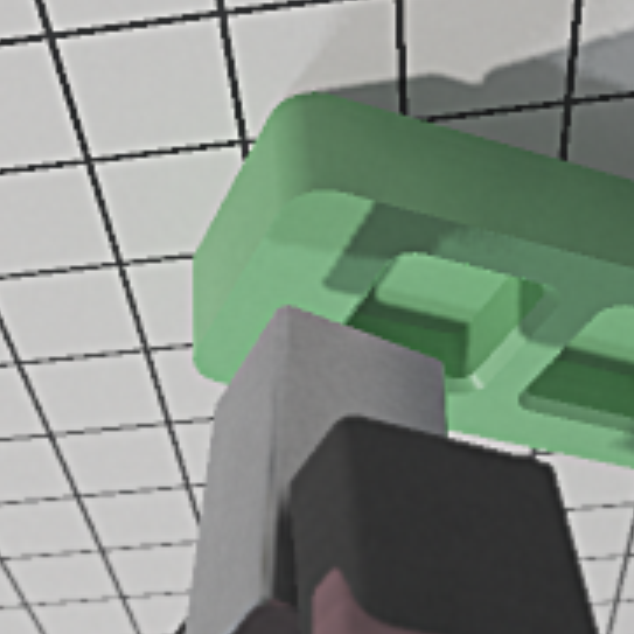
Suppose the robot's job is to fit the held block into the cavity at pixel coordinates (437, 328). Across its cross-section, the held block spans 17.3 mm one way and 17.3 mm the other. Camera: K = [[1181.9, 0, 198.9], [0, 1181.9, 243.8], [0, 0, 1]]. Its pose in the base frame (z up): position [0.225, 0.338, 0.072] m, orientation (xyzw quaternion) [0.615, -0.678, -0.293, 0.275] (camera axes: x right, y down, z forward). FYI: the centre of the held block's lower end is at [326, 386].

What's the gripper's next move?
Swing the held block's tail end 6° to the right and 8° away from the viewer, pivoting on its tip. Shift the held block 12 mm to the right and 13 mm away from the viewer. Then guide it straight in.
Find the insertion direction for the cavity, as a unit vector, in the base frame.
[0.00, 0.00, -1.00]
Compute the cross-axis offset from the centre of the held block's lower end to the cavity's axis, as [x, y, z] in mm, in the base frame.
[-11.3, -13.7, 0.0]
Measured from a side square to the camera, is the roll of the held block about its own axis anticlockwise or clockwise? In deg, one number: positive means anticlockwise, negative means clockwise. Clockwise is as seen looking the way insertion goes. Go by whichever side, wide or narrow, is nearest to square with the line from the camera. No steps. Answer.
-24
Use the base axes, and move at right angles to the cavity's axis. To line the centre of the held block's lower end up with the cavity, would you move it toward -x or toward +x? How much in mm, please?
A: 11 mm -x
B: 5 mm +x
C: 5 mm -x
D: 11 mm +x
A
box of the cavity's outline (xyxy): [327, 258, 554, 390]
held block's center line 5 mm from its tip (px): [324, 426]
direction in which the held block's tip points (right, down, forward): [0.11, -0.65, 0.75]
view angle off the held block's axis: 48°
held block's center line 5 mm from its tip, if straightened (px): [330, 429]
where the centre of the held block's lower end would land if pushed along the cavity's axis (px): [314, 271]
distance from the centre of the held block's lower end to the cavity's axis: 18 mm
